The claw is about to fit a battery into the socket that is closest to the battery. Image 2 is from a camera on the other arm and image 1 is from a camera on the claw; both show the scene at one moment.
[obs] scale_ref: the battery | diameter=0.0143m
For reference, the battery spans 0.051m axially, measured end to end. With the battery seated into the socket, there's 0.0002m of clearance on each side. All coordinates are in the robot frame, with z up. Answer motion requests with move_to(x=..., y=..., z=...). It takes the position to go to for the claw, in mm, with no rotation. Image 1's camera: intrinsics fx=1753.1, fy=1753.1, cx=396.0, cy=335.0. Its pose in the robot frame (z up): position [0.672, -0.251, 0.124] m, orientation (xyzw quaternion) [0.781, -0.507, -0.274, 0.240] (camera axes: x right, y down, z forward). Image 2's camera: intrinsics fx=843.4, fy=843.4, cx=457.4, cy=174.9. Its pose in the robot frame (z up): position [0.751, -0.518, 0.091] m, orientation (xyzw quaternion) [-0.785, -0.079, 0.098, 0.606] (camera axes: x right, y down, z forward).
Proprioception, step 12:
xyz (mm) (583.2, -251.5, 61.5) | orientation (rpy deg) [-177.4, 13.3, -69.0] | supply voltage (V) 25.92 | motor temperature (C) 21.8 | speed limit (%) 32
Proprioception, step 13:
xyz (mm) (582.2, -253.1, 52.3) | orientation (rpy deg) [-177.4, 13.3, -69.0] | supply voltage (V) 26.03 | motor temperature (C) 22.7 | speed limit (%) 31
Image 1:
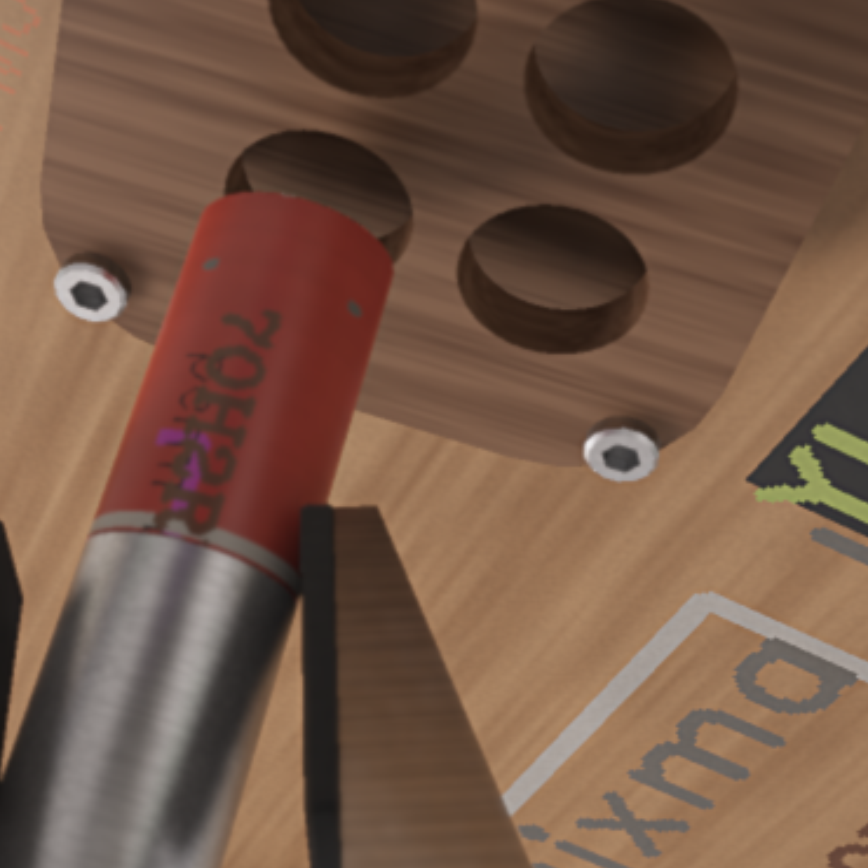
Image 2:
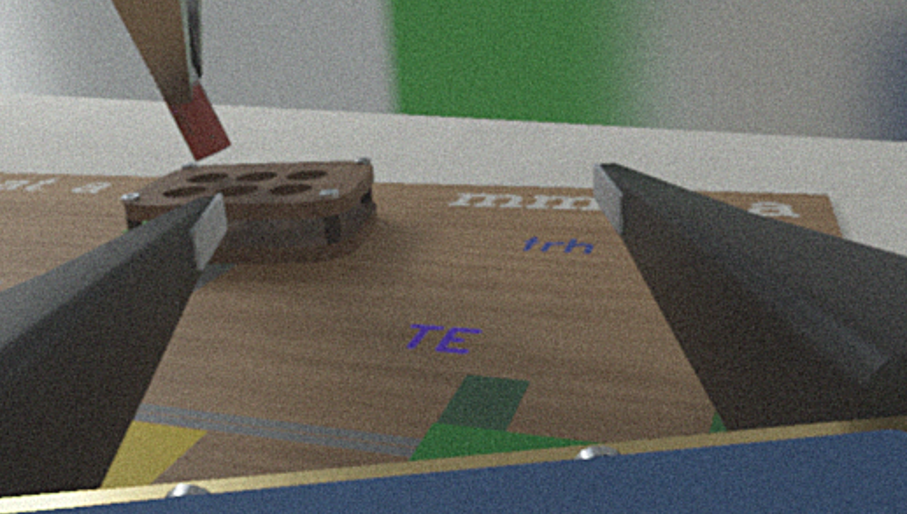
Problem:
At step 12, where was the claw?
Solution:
(583.2, -251.5, 61.5)

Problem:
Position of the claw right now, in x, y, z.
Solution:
(582.2, -253.1, 52.3)

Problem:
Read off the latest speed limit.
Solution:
31%
